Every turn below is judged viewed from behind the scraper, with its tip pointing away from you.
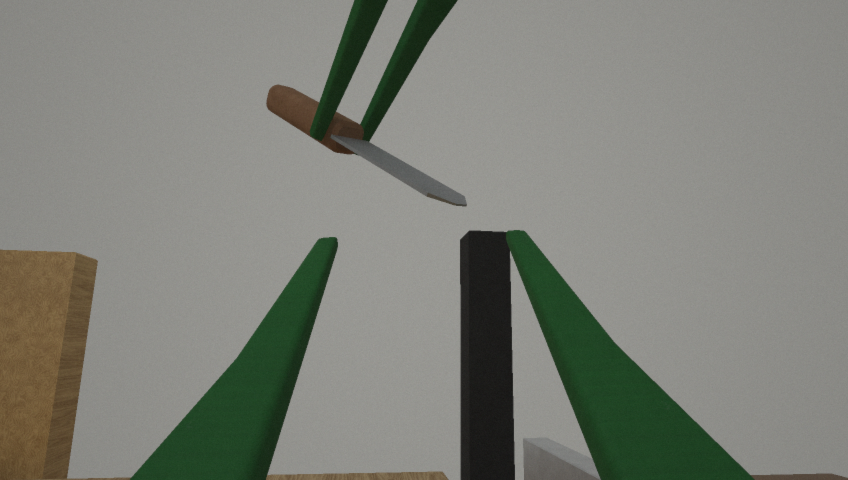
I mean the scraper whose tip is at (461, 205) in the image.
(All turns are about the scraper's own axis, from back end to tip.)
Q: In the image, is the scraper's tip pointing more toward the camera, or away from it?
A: toward
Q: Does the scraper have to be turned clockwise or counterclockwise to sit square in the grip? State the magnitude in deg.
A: counterclockwise, 10 degrees
